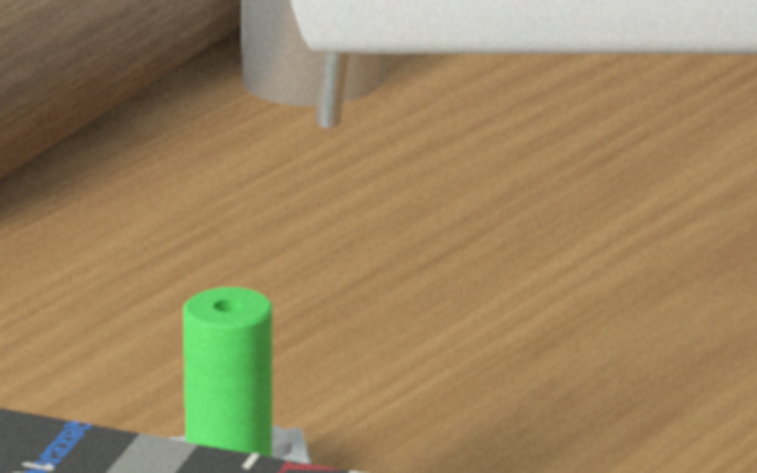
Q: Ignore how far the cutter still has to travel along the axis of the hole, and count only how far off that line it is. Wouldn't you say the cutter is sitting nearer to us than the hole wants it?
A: No
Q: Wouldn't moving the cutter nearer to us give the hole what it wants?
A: Yes
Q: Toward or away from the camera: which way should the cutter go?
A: Toward the camera
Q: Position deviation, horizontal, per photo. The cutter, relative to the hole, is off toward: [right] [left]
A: Right
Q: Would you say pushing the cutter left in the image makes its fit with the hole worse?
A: No
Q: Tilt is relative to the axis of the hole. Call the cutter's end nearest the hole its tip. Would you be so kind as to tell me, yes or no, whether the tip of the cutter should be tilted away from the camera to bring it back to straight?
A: No
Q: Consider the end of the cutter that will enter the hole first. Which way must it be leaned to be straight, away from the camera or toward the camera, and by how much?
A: Toward the camera, 21.5°
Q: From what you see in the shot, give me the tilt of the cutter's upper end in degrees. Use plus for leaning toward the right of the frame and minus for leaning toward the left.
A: 3.5°
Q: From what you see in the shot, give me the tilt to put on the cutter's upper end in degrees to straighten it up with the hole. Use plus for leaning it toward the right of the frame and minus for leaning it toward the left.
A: -3.5°
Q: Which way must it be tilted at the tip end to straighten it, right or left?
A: right
